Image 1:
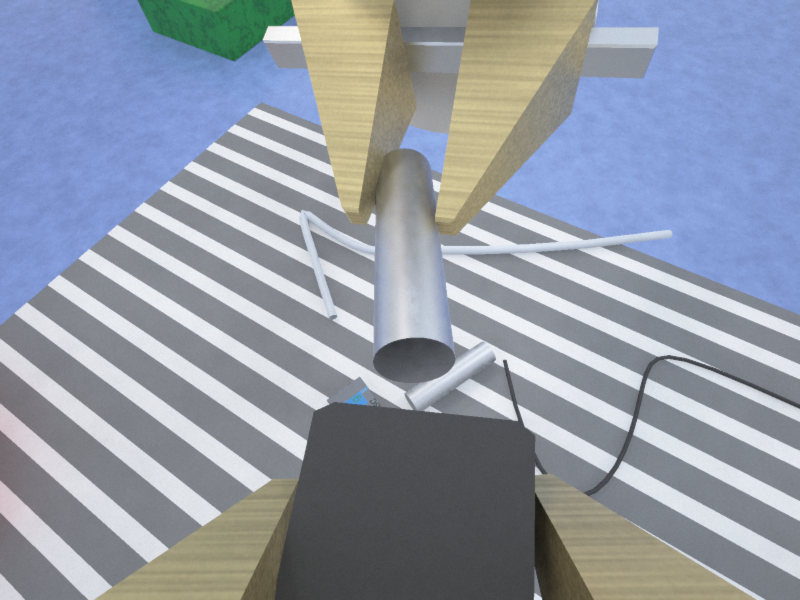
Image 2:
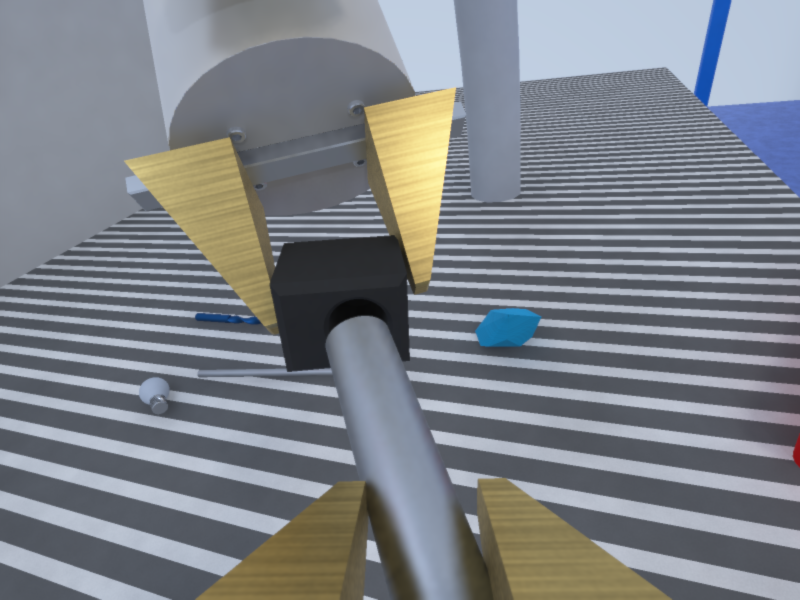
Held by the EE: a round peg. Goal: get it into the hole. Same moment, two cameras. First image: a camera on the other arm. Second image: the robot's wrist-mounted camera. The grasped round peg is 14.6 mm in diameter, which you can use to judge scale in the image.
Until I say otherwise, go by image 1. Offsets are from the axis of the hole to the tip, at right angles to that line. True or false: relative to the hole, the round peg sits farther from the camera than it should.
False
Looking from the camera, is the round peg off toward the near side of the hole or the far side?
Near side
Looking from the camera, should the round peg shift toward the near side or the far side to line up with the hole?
Far side
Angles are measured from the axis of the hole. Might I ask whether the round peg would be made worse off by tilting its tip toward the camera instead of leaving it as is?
Yes
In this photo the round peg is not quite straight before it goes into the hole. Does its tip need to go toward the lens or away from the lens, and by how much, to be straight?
Away from the lens, 16°
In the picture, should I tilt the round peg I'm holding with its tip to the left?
Yes
